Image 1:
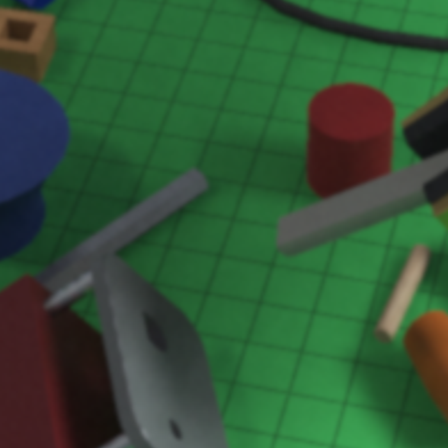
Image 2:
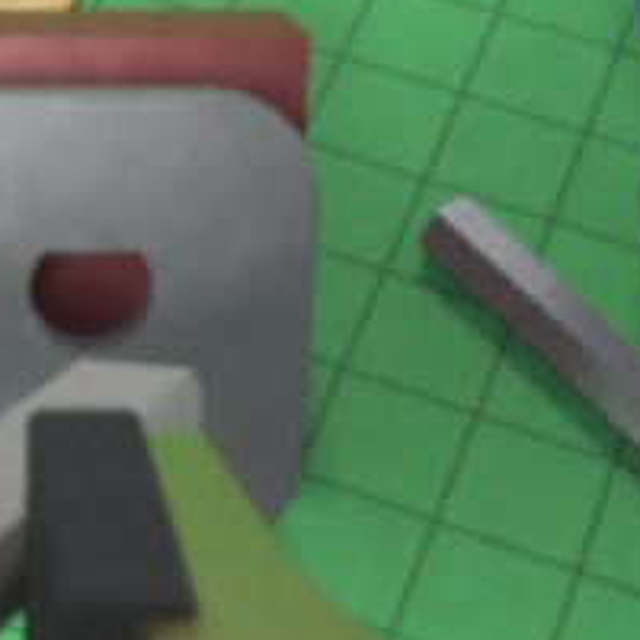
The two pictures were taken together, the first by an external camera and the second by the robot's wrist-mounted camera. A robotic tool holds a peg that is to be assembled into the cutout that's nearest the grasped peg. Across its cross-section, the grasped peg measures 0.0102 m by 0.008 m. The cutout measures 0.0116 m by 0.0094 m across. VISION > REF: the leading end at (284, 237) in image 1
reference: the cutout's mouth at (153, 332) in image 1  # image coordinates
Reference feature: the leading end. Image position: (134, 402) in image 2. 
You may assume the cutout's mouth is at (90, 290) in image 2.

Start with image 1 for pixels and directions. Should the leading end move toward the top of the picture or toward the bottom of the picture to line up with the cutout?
Down
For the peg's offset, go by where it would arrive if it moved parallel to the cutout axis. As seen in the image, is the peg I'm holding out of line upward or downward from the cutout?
upward
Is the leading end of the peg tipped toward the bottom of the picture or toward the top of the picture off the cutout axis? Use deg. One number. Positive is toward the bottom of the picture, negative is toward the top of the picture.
-10
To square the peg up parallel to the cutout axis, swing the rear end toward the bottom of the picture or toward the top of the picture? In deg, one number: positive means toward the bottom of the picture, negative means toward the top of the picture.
-10
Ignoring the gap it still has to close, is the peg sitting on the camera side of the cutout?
Yes
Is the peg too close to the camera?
Yes.
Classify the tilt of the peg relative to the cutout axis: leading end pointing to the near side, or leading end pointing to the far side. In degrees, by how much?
18 degrees to the far side
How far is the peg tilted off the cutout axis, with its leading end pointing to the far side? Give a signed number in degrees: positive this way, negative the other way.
18
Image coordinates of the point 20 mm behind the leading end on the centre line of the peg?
(349, 212)
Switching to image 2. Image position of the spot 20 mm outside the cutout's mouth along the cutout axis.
(109, 351)
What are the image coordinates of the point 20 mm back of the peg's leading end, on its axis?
(60, 464)
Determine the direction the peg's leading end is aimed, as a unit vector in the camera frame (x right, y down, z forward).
[0.33, -0.22, 0.92]
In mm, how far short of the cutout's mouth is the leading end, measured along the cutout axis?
43 mm
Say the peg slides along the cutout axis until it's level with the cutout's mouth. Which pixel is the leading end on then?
(90, 262)
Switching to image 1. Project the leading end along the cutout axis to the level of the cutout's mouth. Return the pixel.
(147, 327)
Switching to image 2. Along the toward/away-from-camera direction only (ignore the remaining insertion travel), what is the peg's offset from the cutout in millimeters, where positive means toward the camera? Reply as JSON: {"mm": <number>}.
{"mm": 3}
